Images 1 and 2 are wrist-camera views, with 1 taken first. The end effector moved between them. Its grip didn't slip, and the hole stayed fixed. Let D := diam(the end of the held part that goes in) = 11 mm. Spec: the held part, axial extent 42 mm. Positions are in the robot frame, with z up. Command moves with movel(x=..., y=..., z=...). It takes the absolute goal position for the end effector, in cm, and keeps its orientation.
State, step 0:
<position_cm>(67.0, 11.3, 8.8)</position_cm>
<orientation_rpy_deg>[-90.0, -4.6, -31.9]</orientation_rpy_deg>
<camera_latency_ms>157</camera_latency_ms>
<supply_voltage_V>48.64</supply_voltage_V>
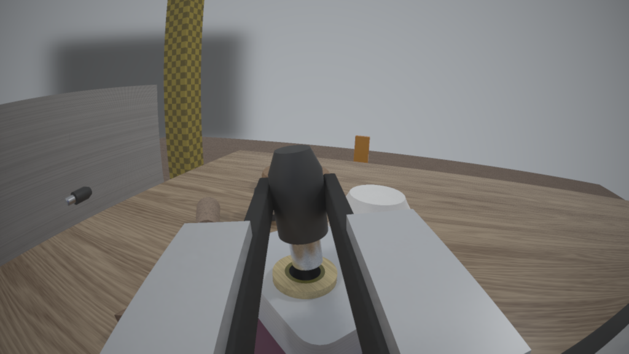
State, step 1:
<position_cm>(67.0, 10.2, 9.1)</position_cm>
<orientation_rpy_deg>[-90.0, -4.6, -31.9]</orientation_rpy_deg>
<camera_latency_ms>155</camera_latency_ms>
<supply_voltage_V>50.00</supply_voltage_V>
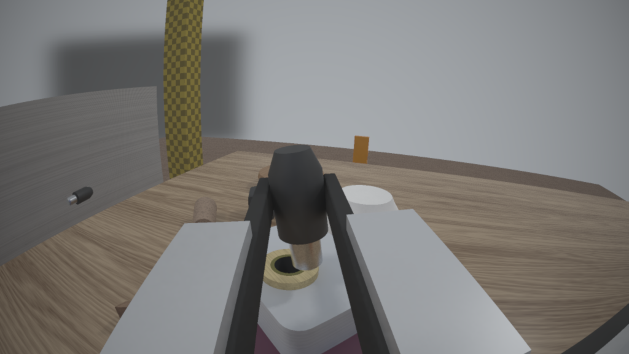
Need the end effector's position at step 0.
(67.0, 11.3, 8.8)
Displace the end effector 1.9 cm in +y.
movel(x=67.0, y=12.1, z=9.1)
